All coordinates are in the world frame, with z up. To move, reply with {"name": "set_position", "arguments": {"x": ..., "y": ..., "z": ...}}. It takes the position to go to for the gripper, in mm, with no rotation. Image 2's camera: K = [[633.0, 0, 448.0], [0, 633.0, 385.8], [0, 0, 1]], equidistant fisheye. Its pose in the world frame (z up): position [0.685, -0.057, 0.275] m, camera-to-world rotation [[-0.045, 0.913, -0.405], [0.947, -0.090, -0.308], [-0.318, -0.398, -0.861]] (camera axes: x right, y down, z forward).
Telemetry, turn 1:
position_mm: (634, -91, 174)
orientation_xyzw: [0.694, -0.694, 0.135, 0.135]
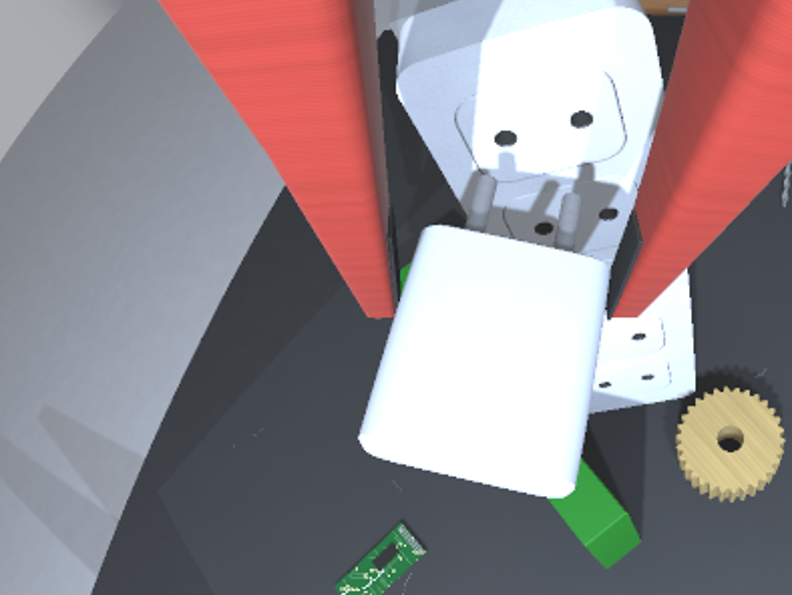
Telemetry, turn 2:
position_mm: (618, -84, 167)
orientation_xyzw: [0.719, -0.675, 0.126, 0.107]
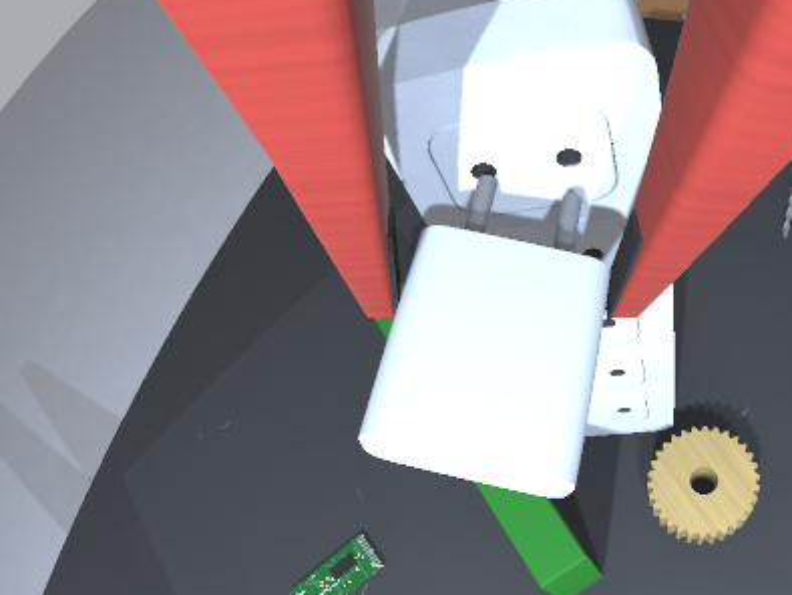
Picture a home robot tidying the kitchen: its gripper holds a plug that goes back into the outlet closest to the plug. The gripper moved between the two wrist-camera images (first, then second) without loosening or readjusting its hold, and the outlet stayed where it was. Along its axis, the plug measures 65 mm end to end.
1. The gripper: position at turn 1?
(634, -91, 174)

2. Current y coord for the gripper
-84
